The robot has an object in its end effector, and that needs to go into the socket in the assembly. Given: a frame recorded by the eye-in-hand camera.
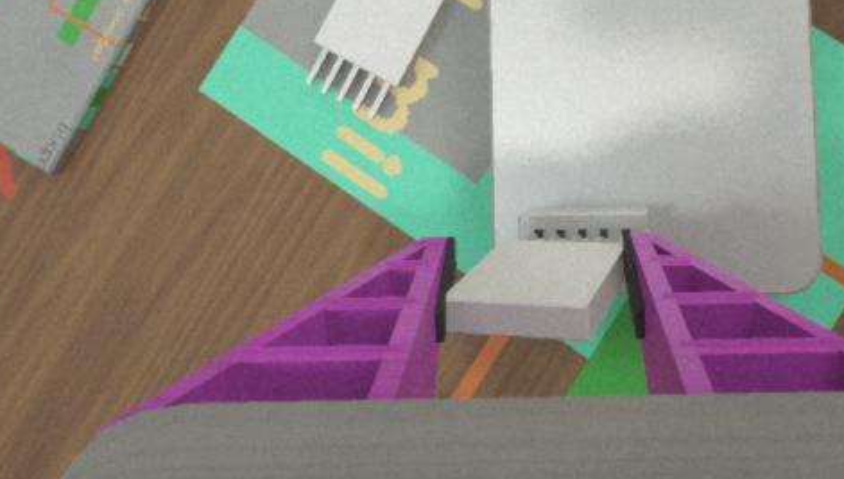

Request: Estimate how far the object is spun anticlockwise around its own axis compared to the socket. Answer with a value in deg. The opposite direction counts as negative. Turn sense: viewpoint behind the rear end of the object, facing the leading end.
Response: 0
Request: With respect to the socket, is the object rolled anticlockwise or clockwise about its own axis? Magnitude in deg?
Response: 0 deg
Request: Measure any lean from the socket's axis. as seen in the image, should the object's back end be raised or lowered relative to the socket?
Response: it should be raised.
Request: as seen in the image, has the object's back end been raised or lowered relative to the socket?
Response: it's been lowered.
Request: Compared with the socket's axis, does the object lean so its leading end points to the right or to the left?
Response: right
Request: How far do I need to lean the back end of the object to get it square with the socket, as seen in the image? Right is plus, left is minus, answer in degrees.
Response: 10°
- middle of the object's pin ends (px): [578, 239]
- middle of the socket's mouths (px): [582, 233]
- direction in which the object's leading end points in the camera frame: [0.28, -0.11, 0.95]
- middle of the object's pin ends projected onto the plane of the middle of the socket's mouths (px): [582, 234]
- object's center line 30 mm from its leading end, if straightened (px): [559, 268]
